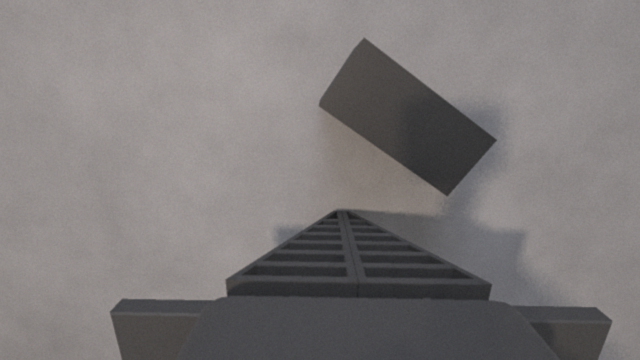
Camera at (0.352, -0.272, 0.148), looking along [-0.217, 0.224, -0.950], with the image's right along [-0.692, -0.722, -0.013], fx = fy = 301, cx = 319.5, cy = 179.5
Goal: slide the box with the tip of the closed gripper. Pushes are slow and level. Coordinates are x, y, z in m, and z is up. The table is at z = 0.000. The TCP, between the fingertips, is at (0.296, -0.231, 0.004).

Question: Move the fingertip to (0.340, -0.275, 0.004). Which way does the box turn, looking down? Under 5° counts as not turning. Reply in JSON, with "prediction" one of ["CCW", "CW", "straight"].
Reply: {"prediction": "CW"}

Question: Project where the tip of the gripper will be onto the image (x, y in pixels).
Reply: (347, 96)

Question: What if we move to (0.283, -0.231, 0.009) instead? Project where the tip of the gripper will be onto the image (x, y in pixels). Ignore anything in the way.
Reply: (359, 240)
